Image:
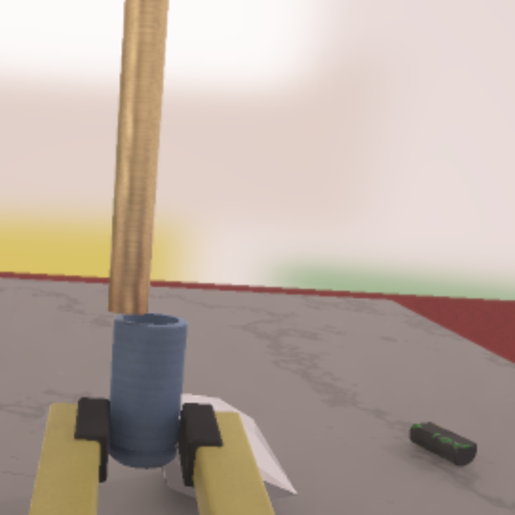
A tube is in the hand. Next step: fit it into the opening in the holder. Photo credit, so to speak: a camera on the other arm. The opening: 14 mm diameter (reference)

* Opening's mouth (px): (151, 318)
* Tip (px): (127, 310)
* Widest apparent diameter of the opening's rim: 57 px
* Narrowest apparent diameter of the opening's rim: 10 px
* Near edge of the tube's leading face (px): (127, 314)
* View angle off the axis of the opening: 80°
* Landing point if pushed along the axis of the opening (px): (127, 322)

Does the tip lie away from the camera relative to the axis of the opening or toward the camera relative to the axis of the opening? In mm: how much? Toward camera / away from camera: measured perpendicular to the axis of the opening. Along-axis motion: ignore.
Hard to tell from this view: somewhere between 9 mm toward and 2 mm away. A closer look or another angle would help.

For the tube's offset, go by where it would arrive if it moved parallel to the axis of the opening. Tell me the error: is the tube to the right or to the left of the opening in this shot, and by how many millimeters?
To the left, 6 millimeters
